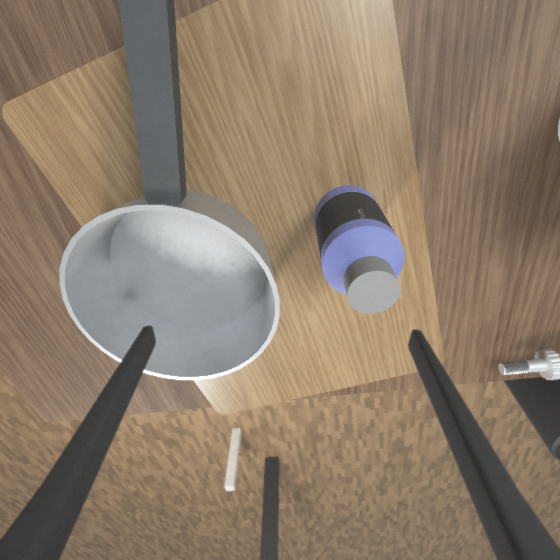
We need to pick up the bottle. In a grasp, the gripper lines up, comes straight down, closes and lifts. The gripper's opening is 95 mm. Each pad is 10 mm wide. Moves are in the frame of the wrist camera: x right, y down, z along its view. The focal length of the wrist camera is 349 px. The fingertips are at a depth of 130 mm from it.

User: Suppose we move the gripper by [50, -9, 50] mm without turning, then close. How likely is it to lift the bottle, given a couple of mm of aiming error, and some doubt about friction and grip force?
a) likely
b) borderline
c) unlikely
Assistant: c
